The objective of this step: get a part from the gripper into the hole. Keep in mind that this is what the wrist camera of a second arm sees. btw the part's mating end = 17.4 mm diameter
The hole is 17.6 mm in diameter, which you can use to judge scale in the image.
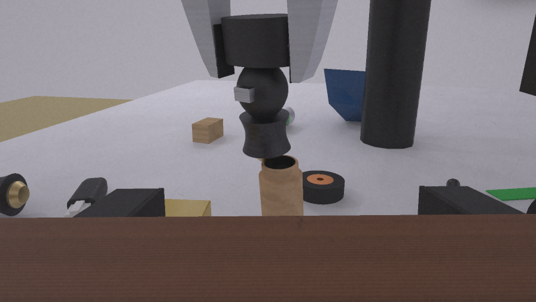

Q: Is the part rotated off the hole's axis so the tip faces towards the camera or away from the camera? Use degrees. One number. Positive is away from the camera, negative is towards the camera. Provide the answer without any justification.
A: 1
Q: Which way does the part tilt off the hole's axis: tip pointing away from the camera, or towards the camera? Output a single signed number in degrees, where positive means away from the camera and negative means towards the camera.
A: 1
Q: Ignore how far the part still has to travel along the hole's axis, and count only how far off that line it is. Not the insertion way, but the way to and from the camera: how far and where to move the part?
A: 6 mm closer to the camera
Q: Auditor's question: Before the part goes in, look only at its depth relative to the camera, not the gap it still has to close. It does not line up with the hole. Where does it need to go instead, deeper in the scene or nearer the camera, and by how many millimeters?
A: Nearer the camera, 6 mm
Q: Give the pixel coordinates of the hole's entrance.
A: (279, 162)
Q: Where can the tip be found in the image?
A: (267, 157)
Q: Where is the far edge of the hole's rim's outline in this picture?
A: (279, 155)
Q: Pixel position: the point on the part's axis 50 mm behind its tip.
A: (260, 70)
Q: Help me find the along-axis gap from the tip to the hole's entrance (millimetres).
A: 0 mm
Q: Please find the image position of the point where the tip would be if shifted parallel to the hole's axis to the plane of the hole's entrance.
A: (267, 158)
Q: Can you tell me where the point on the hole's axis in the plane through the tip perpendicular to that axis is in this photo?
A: (279, 161)
